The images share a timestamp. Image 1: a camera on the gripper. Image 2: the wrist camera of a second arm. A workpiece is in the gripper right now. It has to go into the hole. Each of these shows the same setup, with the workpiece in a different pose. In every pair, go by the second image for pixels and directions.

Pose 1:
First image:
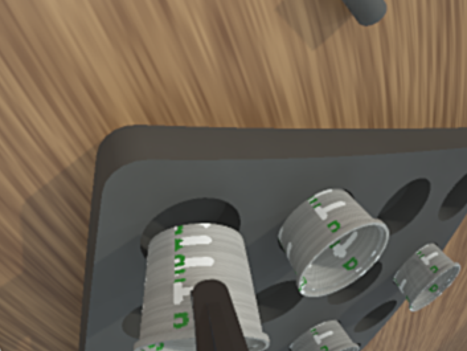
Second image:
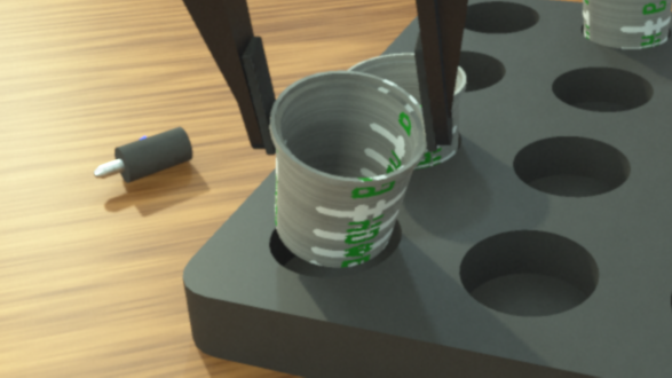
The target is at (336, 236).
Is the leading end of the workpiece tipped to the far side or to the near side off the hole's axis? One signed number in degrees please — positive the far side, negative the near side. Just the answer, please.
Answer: 16
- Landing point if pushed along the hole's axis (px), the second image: (336, 236)

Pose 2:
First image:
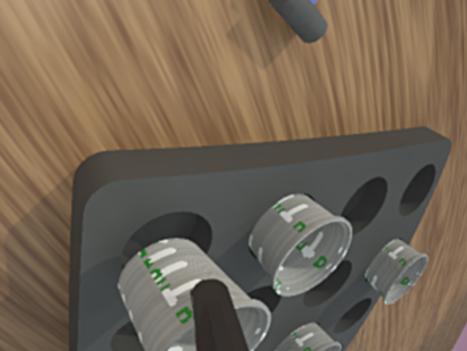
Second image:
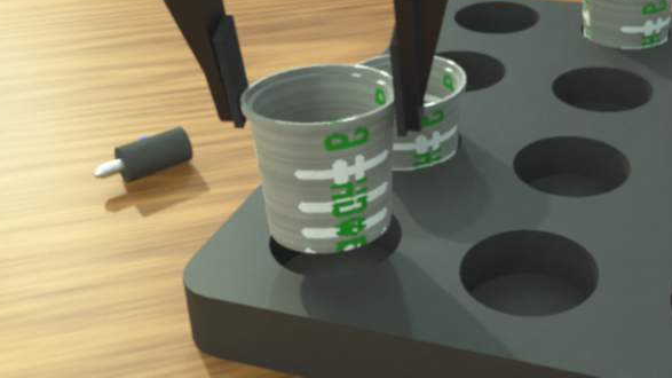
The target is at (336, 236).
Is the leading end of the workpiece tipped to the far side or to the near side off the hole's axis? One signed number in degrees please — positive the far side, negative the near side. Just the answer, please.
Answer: -4
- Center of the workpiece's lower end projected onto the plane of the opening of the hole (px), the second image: (333, 250)

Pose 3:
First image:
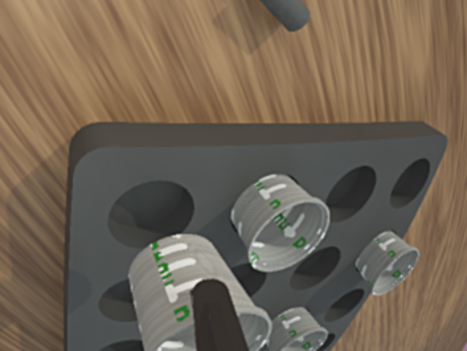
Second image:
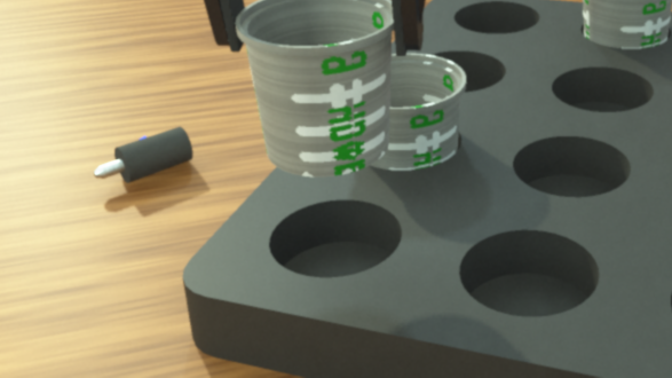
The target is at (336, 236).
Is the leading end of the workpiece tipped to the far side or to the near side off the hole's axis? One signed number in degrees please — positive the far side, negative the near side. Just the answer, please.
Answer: 0
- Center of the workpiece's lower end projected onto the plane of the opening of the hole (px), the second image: (336, 236)

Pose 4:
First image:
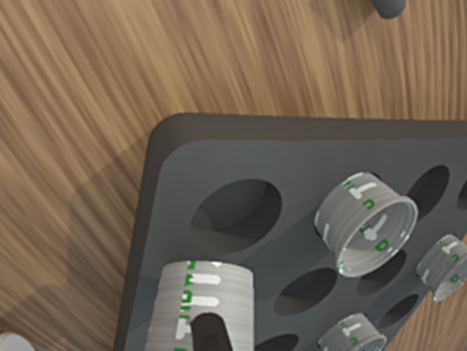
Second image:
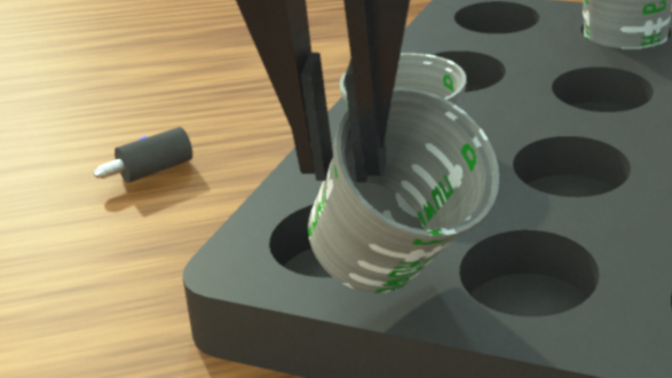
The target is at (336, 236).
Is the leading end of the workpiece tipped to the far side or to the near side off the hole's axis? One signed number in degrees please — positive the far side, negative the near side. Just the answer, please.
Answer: 27
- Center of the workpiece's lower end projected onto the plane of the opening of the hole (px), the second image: (371, 271)

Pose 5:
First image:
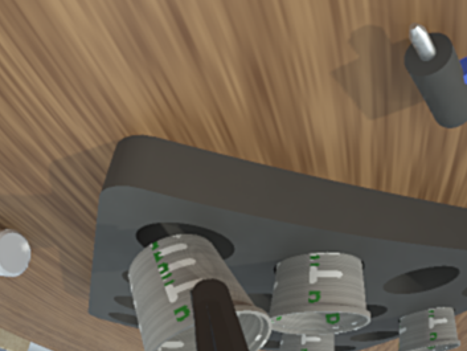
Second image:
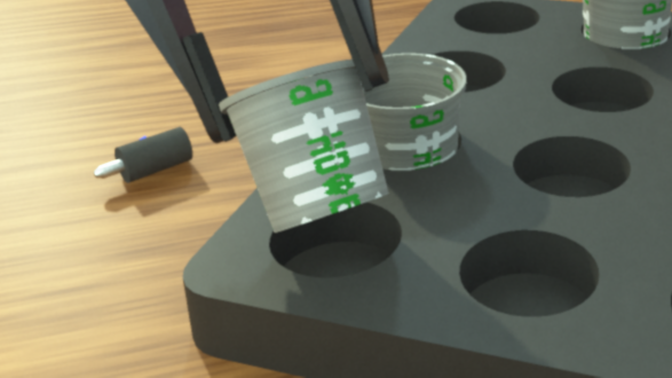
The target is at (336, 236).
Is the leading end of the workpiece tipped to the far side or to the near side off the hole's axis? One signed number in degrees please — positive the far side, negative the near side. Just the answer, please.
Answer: -33
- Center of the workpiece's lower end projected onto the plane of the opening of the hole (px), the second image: (334, 241)

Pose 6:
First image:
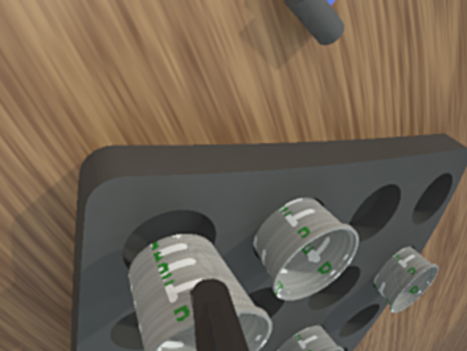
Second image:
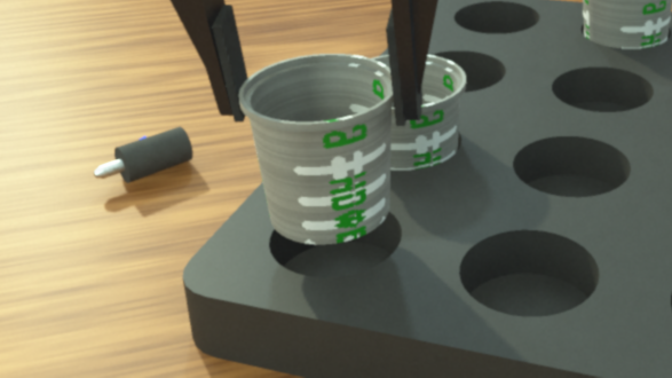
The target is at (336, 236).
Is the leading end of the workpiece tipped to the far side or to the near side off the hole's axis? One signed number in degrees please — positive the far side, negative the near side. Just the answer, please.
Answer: 0
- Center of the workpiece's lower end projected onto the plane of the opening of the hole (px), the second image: (333, 240)
